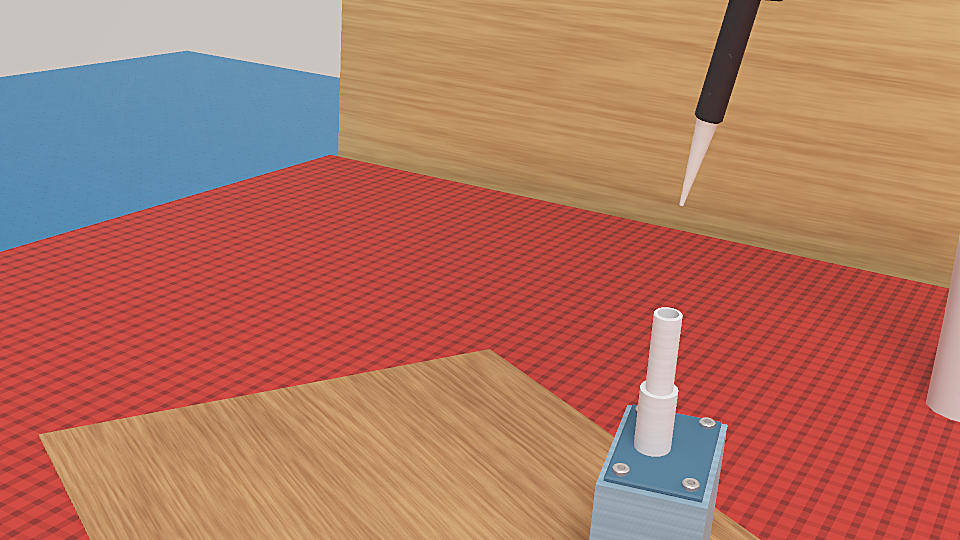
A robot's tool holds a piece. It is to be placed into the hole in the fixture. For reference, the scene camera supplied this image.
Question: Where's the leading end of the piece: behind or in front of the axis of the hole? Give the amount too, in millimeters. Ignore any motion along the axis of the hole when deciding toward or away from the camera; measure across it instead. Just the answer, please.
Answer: 0.8 mm in front
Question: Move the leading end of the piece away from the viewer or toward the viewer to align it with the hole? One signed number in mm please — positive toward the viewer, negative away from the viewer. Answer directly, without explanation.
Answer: -0.8
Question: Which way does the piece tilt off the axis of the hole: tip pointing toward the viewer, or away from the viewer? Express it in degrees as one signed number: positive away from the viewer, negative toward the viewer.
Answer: -5
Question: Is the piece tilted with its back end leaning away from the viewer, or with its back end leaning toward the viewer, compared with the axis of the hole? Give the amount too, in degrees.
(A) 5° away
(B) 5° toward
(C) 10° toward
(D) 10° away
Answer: A
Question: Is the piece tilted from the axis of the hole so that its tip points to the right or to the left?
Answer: left
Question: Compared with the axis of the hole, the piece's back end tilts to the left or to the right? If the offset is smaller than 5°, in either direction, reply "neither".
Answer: right
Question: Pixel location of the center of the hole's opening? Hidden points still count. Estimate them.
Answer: (668, 313)
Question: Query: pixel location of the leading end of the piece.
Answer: (681, 205)
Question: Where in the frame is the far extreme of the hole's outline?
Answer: (668, 308)
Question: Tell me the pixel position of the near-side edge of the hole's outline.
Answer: (667, 318)
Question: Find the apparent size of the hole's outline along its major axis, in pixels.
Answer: 22
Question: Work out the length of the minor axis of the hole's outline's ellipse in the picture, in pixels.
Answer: 10
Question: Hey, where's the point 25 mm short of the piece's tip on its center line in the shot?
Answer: (701, 139)
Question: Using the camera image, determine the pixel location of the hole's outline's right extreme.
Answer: (679, 314)
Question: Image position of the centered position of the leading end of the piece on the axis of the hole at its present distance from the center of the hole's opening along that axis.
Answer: (681, 204)
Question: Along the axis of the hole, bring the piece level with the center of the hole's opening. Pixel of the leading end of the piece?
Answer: (668, 314)
